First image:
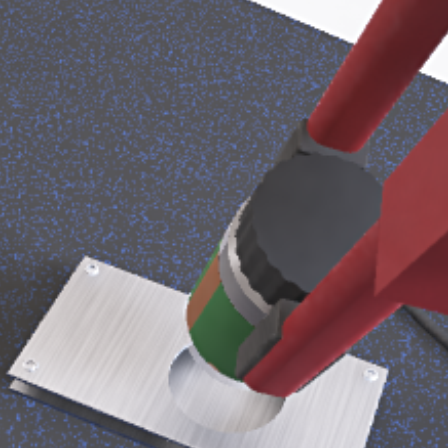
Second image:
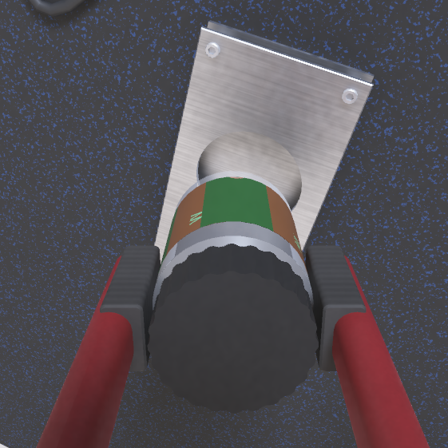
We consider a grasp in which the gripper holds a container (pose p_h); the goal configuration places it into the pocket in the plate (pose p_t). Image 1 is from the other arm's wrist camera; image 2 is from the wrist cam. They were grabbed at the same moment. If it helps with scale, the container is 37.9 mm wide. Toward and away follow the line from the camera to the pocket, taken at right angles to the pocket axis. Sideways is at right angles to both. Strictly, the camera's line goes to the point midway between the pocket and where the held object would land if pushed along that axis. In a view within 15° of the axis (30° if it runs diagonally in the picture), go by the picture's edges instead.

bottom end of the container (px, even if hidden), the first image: (242, 331)
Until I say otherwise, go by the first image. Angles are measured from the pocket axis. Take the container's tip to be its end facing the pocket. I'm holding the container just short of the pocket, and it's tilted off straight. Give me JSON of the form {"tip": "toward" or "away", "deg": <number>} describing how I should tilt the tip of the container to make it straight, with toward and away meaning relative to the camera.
{"tip": "toward", "deg": 13}
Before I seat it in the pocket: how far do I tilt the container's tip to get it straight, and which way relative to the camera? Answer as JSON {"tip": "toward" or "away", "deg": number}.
{"tip": "toward", "deg": 13}
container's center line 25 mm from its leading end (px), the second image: (233, 263)
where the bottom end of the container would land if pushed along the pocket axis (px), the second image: (252, 182)
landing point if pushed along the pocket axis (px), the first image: (226, 385)
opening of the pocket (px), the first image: (228, 381)
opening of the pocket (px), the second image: (247, 181)
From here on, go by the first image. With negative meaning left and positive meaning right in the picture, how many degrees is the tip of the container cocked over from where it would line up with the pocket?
-11°
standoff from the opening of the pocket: 0.0287 m
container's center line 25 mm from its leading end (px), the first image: (272, 294)
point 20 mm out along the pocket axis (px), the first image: (238, 344)
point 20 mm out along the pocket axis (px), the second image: (234, 209)
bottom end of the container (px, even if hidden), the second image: (232, 225)
